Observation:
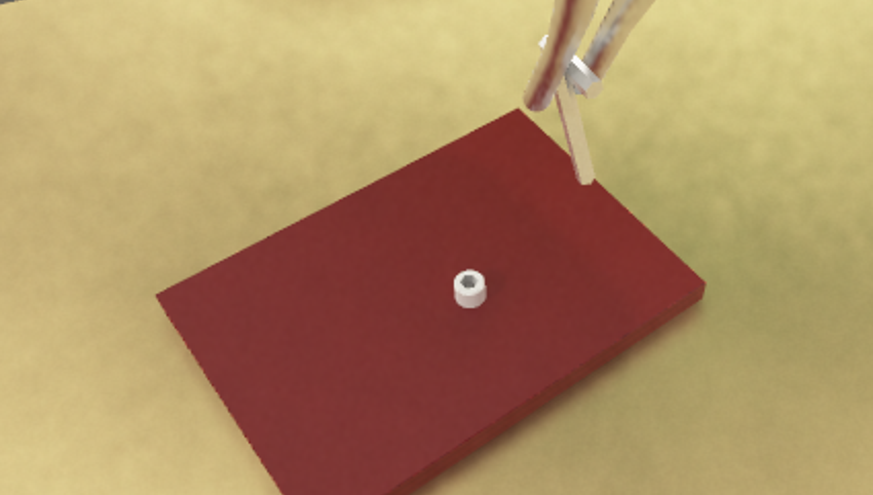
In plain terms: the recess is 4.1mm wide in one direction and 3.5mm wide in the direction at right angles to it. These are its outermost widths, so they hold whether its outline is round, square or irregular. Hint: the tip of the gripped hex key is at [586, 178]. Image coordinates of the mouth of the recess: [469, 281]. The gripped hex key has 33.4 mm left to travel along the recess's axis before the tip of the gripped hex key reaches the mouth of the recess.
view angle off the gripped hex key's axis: 39°
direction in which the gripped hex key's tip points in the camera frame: [0.18, 0.50, 0.85]
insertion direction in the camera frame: [-0.01, 0.58, 0.81]
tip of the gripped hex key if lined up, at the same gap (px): [458, 177]
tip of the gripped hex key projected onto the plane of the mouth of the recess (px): [580, 283]
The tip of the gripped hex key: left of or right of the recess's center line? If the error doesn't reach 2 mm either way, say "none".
right
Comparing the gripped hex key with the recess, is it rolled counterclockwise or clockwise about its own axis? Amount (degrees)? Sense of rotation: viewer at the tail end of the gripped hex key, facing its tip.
Unclear from this view: somewhere between 26° clockwise and 12° counterclockwise. A closer look or another angle would help.
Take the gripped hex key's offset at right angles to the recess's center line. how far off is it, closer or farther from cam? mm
closer, 1.1 mm
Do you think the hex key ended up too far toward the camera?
Yes
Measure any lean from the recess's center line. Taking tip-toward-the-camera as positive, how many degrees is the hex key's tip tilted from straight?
-5 degrees
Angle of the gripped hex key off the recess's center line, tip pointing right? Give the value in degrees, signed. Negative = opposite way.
+11
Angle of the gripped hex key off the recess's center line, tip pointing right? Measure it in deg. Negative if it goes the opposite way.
+11
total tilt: 12°
